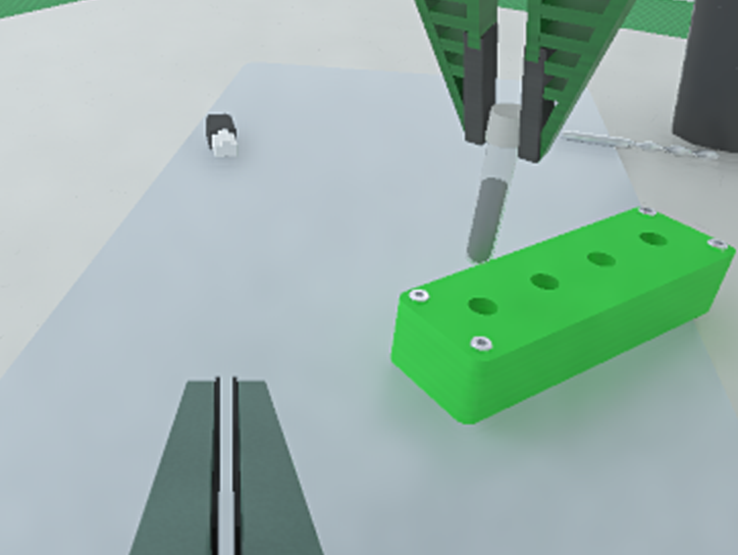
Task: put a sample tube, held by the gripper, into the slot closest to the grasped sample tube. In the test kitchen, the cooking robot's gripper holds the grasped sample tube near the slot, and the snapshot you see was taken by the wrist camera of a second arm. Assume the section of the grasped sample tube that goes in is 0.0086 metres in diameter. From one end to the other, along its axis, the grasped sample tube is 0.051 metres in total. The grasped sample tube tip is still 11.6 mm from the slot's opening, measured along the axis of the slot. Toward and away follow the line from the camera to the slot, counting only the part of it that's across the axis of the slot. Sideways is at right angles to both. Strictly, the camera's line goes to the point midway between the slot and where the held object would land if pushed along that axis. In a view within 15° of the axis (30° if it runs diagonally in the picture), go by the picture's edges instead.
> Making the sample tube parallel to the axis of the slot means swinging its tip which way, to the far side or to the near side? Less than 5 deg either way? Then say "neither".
neither

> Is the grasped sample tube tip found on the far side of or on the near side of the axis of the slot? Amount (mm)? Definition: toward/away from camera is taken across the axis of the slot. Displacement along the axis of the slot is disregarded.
5.7 mm to the far side
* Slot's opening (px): (483, 306)
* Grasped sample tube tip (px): (476, 262)
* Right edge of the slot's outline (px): (498, 309)
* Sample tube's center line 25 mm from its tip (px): (492, 193)
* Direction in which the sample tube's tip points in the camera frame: [0.02, 0.81, 0.59]
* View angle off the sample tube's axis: 56 deg
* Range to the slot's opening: 23.5 cm
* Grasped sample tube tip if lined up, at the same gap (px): (490, 275)
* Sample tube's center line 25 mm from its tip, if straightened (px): (492, 191)
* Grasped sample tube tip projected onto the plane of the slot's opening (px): (470, 292)
